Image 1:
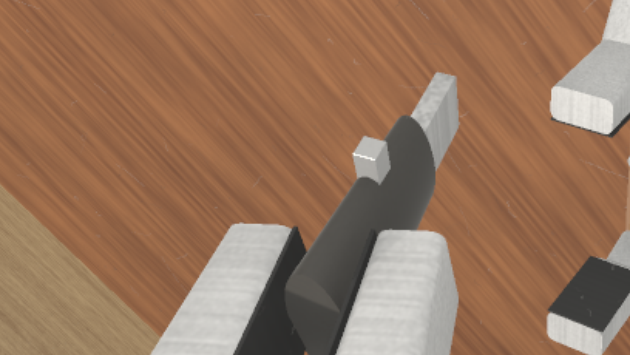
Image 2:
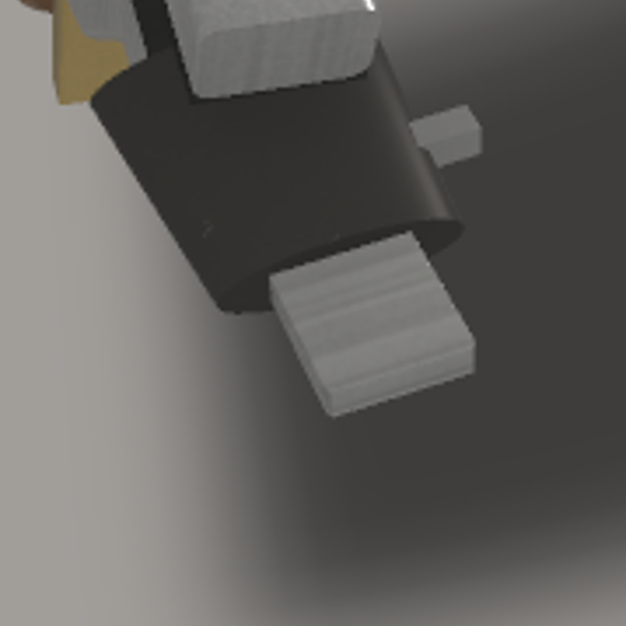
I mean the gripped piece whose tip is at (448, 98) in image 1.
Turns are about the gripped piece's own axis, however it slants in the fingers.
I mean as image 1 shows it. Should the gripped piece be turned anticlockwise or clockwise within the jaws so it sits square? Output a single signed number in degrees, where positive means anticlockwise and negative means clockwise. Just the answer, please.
6.4
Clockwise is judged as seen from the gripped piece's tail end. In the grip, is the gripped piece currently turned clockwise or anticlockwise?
Clockwise
